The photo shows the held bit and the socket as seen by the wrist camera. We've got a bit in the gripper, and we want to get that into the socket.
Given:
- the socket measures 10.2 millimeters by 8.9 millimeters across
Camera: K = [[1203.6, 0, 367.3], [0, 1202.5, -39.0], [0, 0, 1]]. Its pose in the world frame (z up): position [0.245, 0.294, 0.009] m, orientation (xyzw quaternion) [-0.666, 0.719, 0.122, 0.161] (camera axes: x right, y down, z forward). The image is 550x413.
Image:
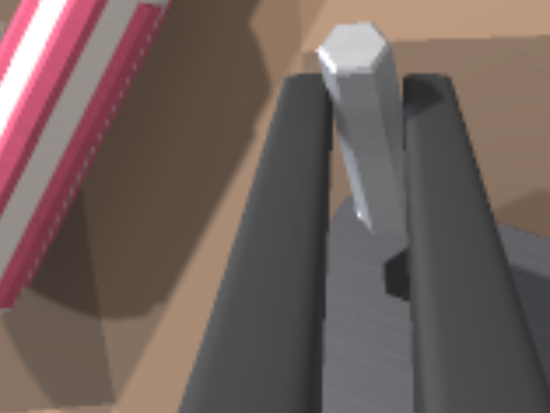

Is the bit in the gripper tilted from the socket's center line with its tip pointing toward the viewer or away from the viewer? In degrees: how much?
Away, 2 degrees
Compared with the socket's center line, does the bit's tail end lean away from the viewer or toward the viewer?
Toward
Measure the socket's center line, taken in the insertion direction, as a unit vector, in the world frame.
[-0.67, 0.21, -0.72]
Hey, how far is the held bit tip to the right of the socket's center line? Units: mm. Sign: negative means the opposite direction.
-2
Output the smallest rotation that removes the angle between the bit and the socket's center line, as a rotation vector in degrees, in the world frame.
[0, 2, 1]
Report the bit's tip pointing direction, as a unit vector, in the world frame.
[-0.64, 0.22, -0.74]
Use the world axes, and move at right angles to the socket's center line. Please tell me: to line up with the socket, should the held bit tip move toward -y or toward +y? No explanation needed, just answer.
-y
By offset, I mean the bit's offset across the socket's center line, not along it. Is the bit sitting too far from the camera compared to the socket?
Yes
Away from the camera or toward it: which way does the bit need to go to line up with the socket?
toward
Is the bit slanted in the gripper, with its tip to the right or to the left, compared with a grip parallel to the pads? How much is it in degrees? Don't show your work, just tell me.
Right, 7 degrees
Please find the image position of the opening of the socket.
(413, 274)
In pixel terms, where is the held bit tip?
(389, 210)
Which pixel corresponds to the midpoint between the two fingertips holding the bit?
(367, 96)
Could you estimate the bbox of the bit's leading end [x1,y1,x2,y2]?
[363, 189, 415, 232]
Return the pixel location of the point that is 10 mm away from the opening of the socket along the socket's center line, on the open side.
(405, 237)
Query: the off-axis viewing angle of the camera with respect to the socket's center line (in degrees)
32 degrees
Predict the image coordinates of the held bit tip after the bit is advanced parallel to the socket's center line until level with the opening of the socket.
(398, 253)
